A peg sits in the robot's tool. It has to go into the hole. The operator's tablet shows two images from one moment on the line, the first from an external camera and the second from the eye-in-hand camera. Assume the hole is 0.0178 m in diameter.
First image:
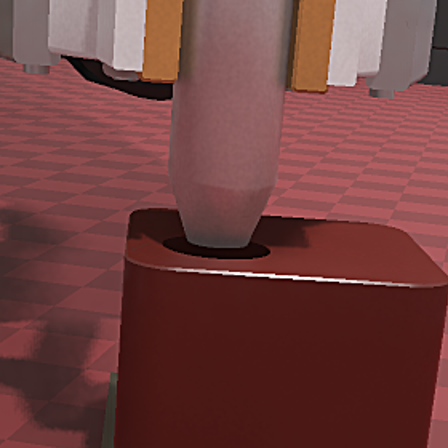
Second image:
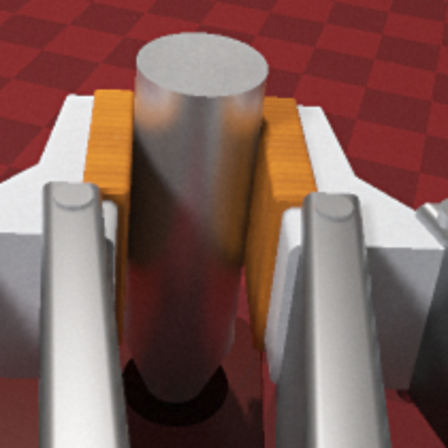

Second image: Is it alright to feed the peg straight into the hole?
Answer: Yes. It's lined up and straight, so slide it straight in.
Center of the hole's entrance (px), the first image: (216, 247)
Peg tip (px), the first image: (217, 241)
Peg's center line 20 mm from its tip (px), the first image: (227, 116)
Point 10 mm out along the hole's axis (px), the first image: (221, 185)
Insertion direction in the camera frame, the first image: [-0.08, 0.94, 0.32]
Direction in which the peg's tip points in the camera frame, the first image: [-0.08, 0.95, 0.32]
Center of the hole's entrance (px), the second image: (174, 382)
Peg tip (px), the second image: (174, 378)
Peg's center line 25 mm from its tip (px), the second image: (184, 260)
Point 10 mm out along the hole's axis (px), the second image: (178, 337)
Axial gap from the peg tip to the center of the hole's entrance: 1 mm
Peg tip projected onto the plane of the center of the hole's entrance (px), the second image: (174, 382)
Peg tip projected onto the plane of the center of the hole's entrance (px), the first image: (216, 247)
